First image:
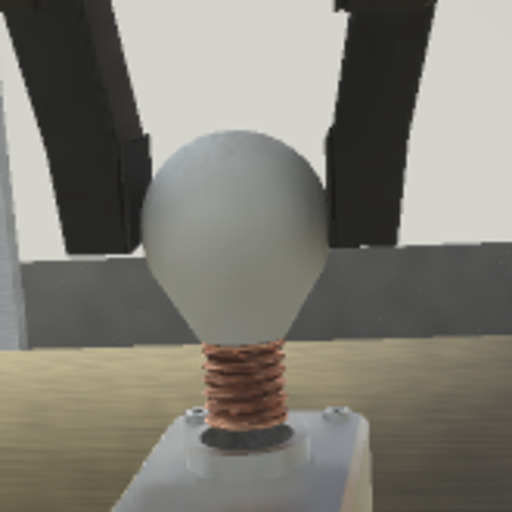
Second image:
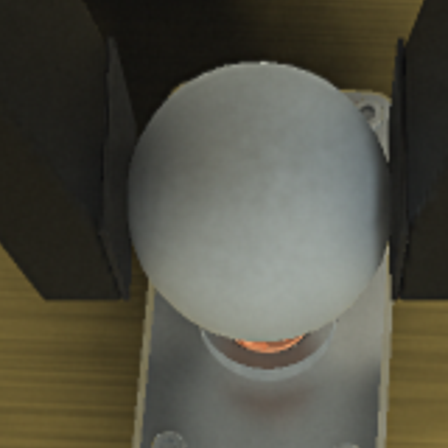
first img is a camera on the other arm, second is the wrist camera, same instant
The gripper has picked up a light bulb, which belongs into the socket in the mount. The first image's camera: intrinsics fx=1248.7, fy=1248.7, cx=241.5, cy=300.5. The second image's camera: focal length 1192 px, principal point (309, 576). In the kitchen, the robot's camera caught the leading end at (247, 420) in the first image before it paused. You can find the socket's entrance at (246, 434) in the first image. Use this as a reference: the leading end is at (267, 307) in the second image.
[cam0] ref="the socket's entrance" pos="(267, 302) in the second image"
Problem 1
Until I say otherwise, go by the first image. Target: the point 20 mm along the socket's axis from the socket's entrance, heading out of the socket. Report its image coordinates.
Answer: (238, 315)
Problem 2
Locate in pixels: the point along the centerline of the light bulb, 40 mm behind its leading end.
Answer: (233, 176)
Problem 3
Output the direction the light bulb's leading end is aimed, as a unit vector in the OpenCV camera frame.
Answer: [0.05, 0.99, 0.15]
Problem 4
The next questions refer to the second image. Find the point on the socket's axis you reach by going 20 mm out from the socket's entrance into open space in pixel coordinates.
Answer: (264, 235)
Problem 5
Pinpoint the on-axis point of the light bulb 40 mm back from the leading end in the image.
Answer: (258, 173)
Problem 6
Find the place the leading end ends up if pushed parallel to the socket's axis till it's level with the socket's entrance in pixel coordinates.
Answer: (267, 313)
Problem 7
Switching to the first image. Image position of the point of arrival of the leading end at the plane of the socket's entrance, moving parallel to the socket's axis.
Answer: (247, 431)
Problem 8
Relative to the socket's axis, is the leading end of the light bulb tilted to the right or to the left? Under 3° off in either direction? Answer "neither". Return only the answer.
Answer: neither
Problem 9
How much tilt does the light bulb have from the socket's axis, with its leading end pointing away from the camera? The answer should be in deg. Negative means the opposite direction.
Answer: -3
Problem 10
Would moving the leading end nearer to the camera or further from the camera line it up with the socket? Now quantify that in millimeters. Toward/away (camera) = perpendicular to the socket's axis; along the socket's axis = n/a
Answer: Nearer, 2 mm
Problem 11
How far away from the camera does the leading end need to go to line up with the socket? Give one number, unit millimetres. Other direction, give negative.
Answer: -2
